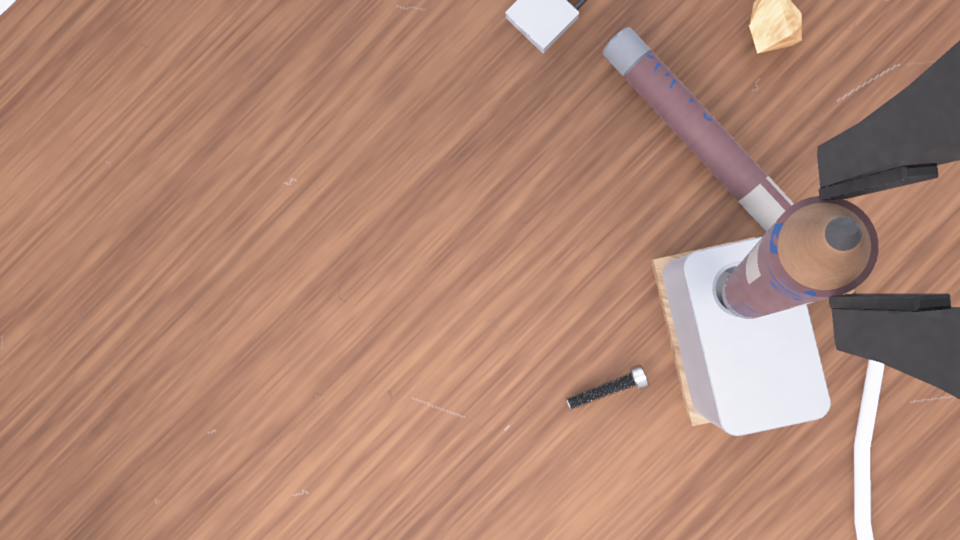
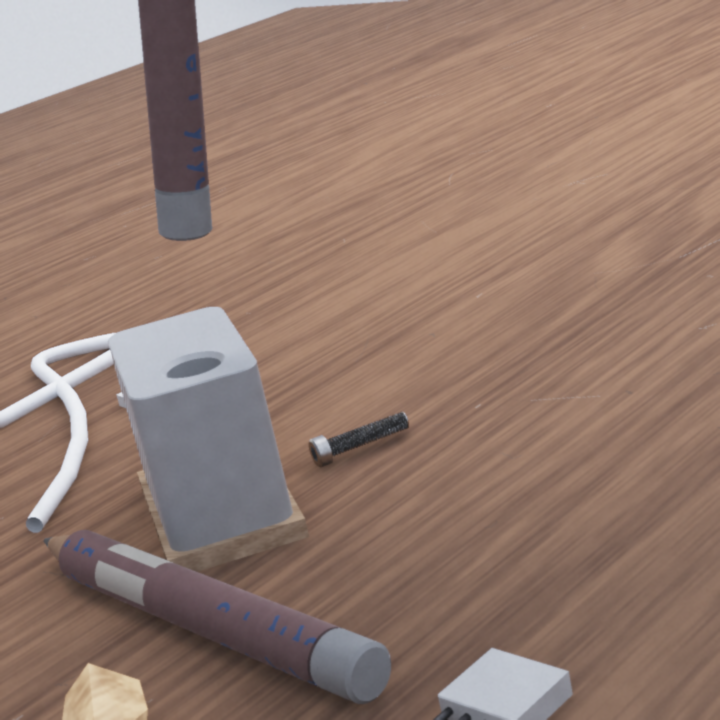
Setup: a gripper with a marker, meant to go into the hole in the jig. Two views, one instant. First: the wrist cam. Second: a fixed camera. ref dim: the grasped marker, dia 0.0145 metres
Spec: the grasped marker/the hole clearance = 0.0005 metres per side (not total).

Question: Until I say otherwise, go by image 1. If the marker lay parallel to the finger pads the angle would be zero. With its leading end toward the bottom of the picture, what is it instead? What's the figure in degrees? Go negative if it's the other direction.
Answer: 4.6
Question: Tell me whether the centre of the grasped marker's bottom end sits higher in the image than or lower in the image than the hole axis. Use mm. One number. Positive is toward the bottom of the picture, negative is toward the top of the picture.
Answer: 2.3
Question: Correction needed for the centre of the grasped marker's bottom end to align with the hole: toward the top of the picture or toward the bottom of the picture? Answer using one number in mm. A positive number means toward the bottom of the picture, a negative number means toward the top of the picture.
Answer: -2.3
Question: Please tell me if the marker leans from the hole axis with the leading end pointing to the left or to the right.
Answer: Right
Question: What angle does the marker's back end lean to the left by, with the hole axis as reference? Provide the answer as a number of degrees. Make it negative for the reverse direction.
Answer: 9.3
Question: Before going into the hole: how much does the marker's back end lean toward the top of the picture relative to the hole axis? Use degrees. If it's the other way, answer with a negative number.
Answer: 2.0
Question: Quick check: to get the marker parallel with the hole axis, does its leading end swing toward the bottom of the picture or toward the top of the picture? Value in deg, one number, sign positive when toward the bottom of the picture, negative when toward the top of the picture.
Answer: -2.0
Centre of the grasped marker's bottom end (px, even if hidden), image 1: [748, 293]
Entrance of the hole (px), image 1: [740, 289]
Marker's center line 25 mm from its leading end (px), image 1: [757, 287]
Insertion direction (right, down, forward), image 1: [0.06, 0.05, 1.00]
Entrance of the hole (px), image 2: [192, 364]
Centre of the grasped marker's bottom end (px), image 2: [185, 233]
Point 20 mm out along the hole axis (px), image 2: [175, 297]
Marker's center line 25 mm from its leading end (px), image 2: [178, 143]
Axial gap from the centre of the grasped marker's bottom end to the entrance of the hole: 36.4 mm
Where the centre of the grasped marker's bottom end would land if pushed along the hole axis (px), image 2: [216, 356]
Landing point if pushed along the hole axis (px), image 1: [719, 296]
